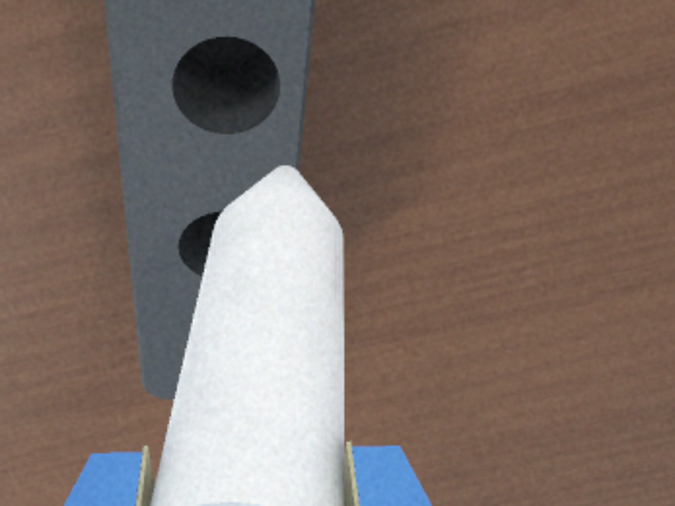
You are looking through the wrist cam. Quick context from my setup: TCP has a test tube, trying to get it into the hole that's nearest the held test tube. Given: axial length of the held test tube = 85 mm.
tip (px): (285, 177)
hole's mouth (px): (226, 87)
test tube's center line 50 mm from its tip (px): (266, 349)
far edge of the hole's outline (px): (234, 133)
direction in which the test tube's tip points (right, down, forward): [0.04, -0.64, 0.77]
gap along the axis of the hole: 30.5 mm
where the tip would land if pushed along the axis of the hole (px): (273, 106)

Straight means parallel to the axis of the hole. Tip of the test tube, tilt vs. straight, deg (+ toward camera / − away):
-2°

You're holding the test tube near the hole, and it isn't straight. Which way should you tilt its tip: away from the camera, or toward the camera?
toward

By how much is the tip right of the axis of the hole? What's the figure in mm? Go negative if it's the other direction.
+10.6

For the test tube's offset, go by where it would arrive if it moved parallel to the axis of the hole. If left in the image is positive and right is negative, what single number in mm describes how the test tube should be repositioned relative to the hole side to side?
+10.6 mm

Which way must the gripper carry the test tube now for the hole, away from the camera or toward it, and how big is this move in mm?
Toward the camera, 6.7 mm.

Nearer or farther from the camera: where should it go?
nearer
